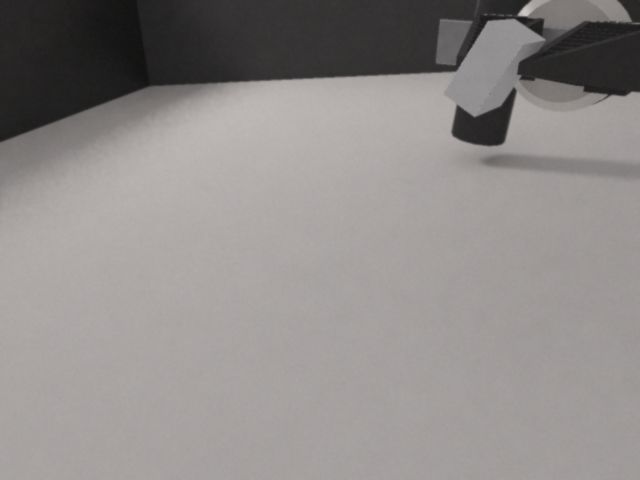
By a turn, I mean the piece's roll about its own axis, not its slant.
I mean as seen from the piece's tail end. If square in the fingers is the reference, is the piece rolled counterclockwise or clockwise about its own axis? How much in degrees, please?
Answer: 27.3° counterclockwise
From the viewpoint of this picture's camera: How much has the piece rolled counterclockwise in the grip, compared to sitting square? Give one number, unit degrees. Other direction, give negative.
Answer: -27.3
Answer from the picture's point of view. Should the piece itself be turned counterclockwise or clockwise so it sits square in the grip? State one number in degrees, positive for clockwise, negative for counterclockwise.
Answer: -27.3
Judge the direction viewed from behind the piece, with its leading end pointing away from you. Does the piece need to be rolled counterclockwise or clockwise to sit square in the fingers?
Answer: Clockwise
